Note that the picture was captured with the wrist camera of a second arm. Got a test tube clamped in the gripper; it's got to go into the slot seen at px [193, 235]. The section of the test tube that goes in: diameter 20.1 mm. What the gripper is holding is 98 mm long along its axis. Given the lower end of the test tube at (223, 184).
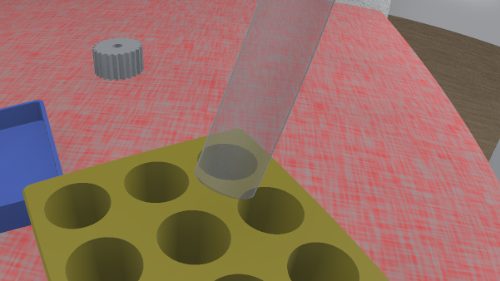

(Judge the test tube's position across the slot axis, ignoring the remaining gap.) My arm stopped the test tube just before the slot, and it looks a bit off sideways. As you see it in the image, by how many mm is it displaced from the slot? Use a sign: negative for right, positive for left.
-7.9 mm

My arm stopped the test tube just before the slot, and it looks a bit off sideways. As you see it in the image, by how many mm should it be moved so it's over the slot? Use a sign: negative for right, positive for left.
+7.9 mm

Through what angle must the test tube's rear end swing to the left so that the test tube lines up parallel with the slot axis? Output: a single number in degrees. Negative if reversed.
16

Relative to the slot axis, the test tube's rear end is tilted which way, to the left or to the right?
right

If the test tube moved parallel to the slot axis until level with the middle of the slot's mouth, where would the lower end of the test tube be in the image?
(220, 215)

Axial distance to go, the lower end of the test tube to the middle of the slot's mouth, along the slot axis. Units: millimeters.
13.5 mm

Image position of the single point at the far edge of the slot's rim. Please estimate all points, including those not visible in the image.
(196, 210)

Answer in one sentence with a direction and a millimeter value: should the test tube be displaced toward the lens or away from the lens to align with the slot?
It should be displaced 10.3 mm toward the lens.

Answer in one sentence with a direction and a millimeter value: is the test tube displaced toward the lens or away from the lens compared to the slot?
It is displaced 10.3 mm away from the lens.

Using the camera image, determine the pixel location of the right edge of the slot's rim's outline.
(231, 239)

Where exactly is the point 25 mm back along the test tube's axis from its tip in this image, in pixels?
(253, 111)

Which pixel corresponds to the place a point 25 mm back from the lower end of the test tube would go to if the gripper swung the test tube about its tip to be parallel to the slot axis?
(230, 115)

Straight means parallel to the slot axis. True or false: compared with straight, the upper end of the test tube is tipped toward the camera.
False
